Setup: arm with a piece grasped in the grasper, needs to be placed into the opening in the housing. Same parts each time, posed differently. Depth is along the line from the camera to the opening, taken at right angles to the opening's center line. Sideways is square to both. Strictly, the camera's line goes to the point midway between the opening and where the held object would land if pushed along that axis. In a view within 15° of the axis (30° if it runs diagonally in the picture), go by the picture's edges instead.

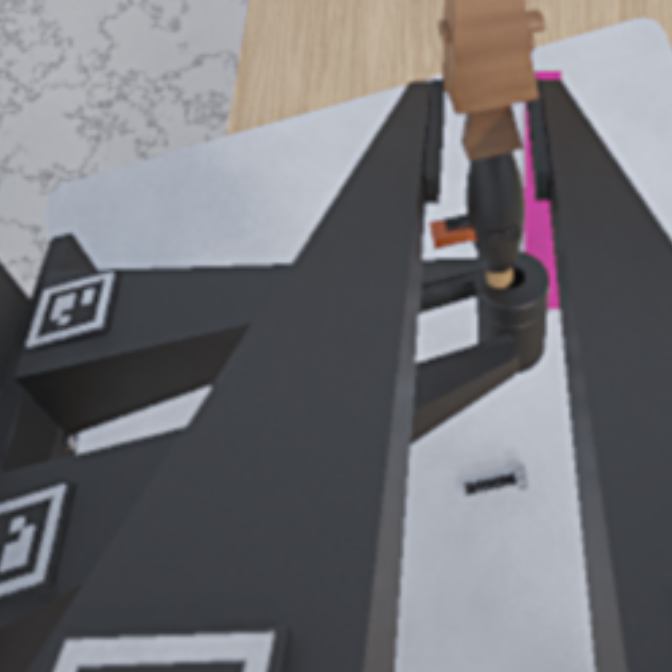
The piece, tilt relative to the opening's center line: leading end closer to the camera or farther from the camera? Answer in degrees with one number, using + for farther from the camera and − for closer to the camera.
-0.4

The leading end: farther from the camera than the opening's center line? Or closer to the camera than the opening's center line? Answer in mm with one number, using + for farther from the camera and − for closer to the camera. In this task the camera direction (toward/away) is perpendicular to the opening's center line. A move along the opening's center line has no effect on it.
-0.4

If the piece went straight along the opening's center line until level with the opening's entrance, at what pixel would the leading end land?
[499, 278]

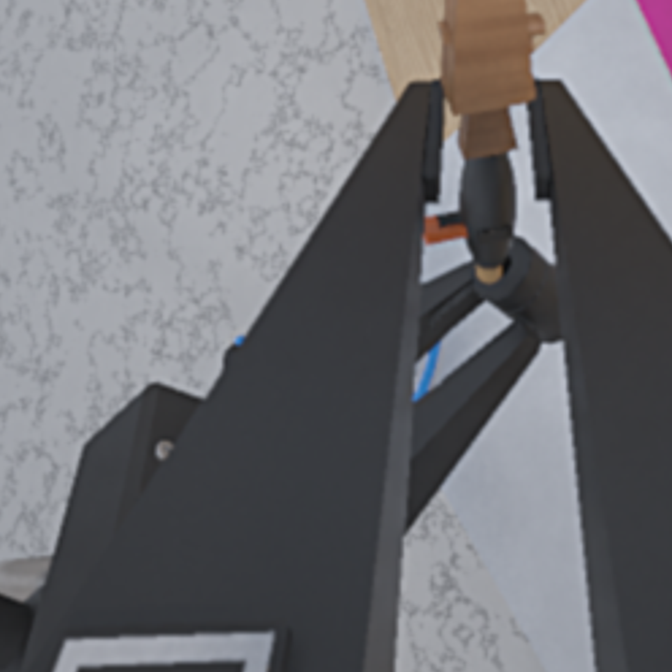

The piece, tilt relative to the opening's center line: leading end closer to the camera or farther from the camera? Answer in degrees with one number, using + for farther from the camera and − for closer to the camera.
20.0

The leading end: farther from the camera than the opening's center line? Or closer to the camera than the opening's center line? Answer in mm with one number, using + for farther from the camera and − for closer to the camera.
-3.4

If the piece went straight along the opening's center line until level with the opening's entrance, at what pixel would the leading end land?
[501, 282]

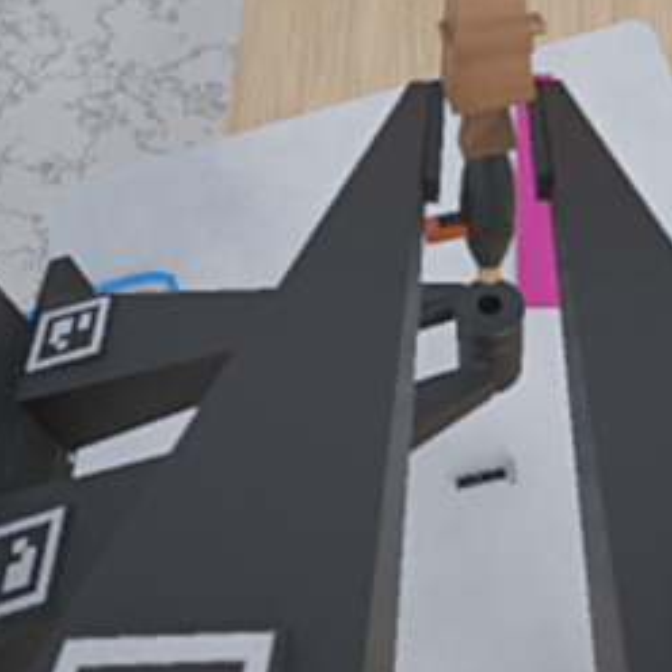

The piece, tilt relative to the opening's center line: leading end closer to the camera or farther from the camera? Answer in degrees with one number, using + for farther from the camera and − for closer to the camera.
0.0

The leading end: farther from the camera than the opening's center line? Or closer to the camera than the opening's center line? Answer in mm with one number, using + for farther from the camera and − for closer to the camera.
0.0

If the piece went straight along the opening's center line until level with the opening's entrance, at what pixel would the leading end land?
[489, 304]

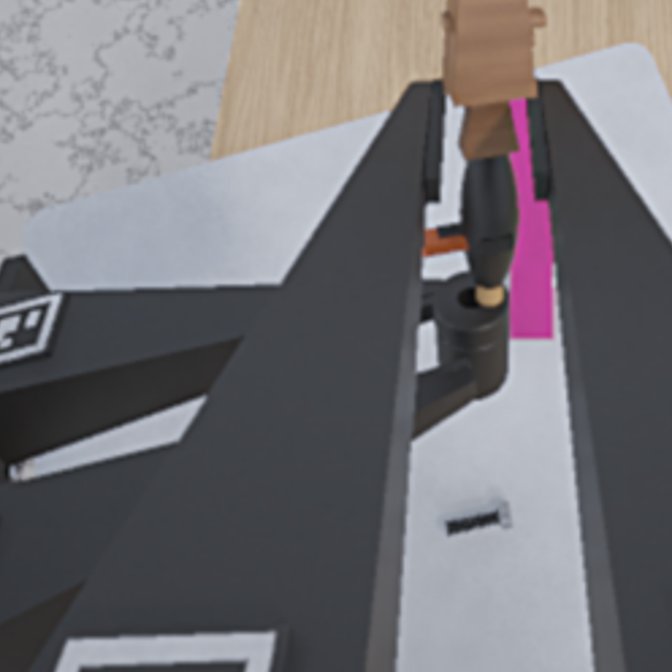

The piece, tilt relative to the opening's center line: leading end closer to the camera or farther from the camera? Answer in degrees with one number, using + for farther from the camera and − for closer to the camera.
-4.5

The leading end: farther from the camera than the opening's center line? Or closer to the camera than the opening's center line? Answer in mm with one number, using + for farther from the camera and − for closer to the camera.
0.0

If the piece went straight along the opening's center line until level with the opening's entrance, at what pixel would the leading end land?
[490, 297]

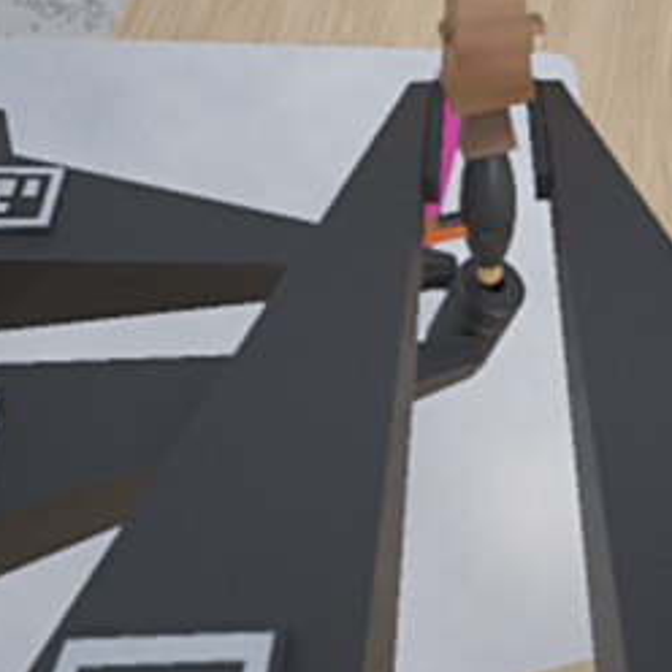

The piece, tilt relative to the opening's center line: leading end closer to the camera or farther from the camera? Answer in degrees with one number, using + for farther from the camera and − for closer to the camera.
10.1

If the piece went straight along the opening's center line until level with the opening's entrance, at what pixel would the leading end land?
[485, 279]
